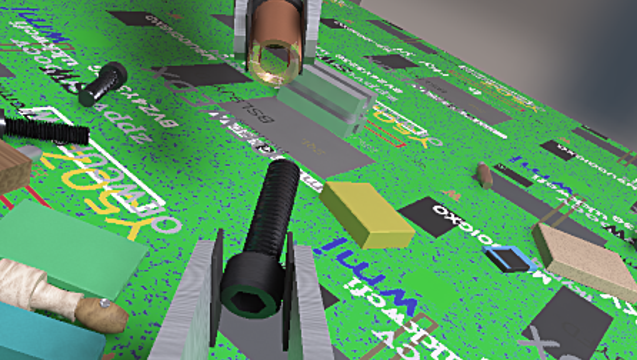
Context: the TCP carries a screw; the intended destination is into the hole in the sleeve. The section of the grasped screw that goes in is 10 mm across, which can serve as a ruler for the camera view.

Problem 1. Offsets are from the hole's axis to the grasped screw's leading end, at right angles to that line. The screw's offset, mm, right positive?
4.6 mm

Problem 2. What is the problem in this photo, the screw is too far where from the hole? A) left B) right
B

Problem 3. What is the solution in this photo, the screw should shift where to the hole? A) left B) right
A

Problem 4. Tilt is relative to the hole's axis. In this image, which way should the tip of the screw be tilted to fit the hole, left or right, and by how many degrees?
Left, 9 degrees
